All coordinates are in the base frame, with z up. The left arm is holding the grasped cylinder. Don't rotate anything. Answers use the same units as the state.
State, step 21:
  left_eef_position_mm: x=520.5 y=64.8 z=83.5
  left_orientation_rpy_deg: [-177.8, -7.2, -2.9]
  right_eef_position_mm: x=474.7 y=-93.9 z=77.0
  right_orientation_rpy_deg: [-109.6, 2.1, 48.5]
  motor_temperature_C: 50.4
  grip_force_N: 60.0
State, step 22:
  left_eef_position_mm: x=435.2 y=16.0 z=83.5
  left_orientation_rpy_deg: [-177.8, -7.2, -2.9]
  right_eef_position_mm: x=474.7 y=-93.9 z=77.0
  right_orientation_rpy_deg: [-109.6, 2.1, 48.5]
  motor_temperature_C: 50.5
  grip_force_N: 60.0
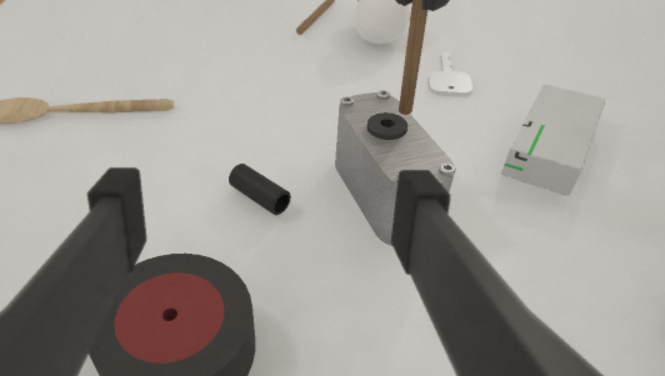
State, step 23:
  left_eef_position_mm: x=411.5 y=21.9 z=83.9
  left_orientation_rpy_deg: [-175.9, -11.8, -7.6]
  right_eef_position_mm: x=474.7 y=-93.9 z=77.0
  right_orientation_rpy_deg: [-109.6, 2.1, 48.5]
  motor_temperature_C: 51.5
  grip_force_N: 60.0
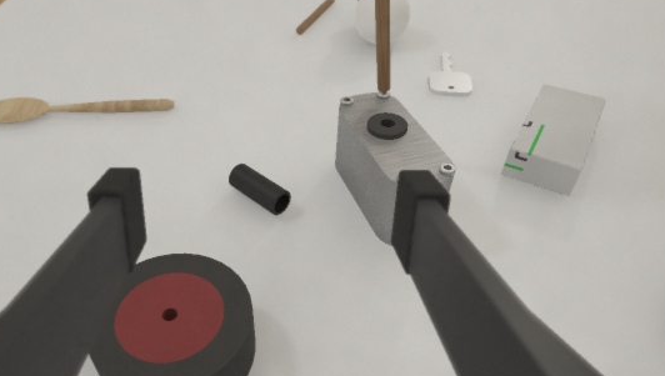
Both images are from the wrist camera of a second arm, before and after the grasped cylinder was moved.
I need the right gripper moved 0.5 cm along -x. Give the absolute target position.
x=469.7 y=-93.9 z=77.0
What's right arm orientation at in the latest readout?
[-109.6, 2.1, 48.5]
